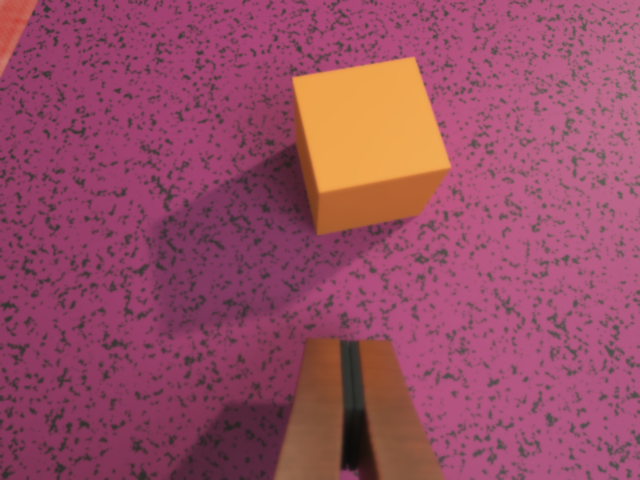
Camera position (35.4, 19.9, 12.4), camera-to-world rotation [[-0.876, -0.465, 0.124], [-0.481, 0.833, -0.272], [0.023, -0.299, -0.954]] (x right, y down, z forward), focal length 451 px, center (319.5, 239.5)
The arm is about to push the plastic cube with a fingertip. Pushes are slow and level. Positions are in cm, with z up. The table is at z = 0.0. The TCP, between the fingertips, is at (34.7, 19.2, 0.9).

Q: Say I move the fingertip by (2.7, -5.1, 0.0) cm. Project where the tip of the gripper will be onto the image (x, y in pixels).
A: (347, 159)

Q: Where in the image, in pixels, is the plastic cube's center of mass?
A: (362, 152)

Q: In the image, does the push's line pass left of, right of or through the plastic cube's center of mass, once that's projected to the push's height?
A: Left of it

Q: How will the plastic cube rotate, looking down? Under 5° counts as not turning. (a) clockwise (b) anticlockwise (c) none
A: a

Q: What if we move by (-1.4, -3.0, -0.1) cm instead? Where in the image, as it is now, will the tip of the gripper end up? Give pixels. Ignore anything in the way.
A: (446, 290)

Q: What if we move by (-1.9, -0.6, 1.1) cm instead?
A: (439, 389)
